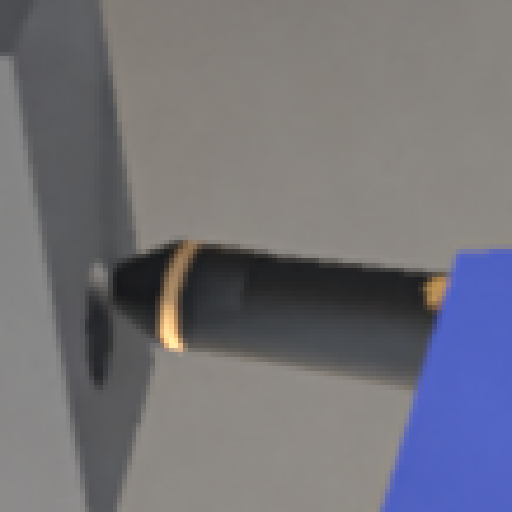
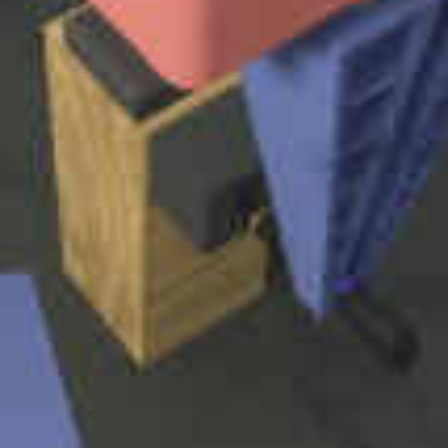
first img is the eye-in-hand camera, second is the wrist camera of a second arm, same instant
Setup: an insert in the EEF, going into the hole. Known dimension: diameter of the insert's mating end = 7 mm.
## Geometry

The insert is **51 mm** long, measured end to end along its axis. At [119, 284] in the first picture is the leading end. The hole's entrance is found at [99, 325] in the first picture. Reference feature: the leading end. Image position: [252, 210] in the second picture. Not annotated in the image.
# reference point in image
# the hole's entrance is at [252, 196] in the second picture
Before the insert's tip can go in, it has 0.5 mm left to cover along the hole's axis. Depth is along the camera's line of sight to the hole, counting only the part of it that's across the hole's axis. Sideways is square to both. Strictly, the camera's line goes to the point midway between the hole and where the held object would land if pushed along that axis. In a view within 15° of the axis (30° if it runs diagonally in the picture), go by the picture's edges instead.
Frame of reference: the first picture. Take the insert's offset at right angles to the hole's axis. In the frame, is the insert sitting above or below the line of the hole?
Above

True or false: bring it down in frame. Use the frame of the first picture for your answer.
True

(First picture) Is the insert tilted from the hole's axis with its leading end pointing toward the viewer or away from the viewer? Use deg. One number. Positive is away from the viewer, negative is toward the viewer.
9

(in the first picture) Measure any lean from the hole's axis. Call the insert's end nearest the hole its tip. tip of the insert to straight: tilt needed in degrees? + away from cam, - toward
-9°

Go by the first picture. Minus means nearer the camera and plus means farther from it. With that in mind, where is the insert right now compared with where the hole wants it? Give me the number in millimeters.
+4 mm
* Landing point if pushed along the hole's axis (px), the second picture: [250, 208]
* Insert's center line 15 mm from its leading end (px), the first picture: [324, 315]

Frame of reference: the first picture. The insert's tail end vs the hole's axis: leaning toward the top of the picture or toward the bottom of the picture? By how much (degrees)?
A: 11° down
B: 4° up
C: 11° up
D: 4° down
A

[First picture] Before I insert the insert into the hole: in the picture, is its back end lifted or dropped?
Dropped
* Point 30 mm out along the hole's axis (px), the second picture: [343, 293]
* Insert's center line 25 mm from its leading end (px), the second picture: [321, 274]
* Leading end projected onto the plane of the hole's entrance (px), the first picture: [111, 284]

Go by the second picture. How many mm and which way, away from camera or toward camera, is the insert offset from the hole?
4 mm away from the camera.

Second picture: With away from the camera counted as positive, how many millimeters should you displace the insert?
-4 mm
